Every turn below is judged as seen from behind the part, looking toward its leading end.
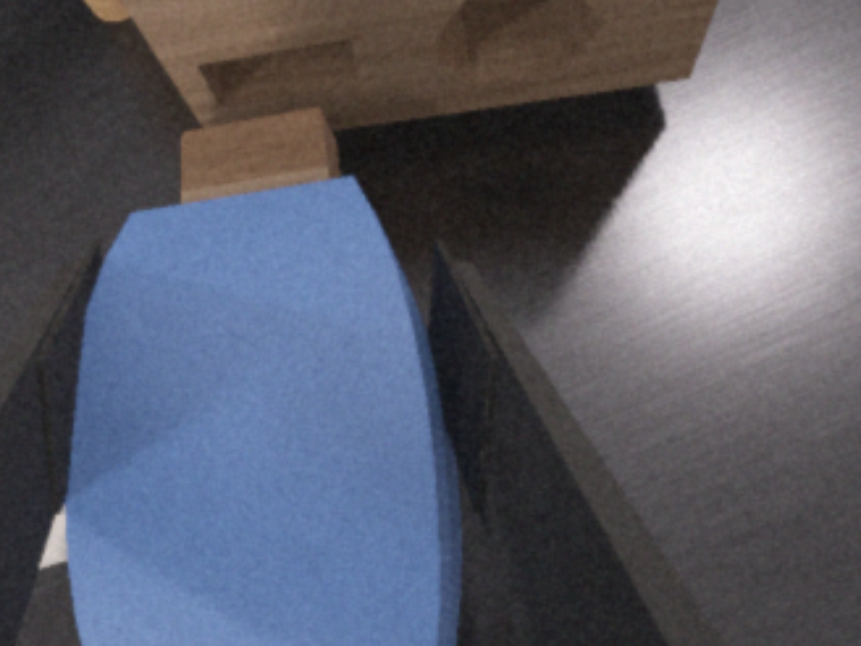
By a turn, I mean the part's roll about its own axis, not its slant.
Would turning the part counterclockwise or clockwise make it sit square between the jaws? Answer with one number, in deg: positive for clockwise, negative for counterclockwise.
16

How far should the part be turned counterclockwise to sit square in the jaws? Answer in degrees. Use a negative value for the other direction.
-16

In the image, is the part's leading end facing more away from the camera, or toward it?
Away
